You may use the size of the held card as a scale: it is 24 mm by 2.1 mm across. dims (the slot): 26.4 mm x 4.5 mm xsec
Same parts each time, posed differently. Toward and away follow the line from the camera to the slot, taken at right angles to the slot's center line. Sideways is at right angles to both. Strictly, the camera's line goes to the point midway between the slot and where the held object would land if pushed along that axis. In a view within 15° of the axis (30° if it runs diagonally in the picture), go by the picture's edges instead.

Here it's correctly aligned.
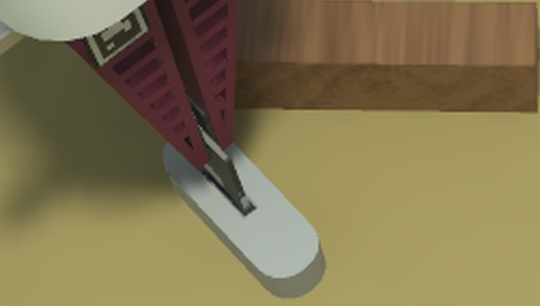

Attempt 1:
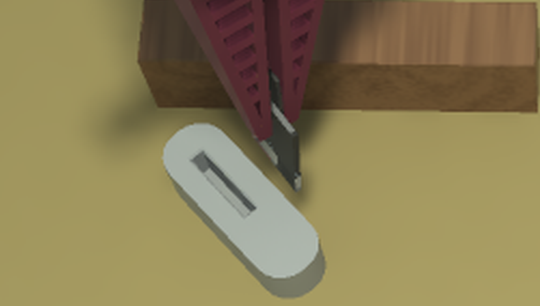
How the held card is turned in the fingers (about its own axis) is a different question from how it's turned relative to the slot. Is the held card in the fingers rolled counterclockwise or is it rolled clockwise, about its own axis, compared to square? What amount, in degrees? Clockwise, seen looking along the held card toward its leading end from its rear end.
1.6° clockwise
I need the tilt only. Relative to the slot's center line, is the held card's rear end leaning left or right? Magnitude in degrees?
7.6° right
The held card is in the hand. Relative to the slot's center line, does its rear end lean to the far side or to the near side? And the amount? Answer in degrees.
2.3° to the far side
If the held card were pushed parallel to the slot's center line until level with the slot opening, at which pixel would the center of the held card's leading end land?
(278, 167)
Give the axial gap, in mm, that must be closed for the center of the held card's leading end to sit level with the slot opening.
2.7 mm
